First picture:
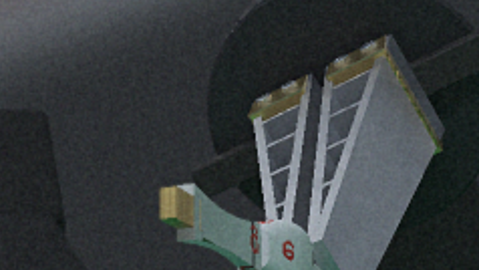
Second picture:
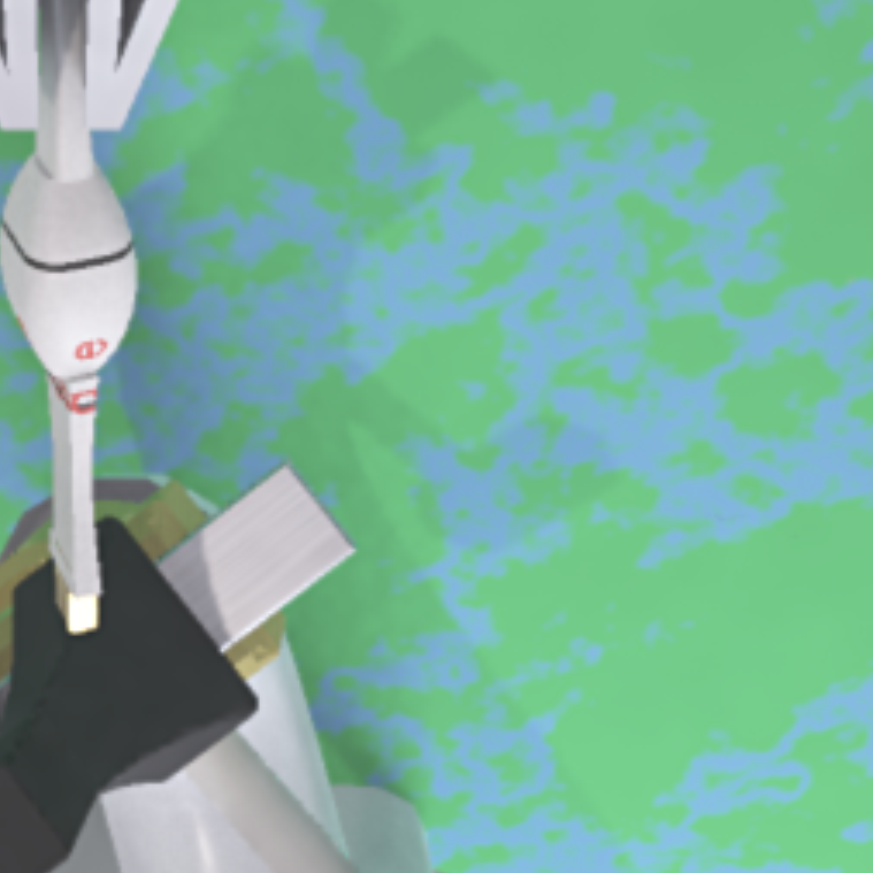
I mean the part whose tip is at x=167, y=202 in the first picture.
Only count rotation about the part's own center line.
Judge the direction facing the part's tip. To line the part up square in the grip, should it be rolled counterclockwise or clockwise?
counterclockwise
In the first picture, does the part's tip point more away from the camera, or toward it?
toward
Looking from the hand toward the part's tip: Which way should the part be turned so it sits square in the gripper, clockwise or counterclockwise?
clockwise
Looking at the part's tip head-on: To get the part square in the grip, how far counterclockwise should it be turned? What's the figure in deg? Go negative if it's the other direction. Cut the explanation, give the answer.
19
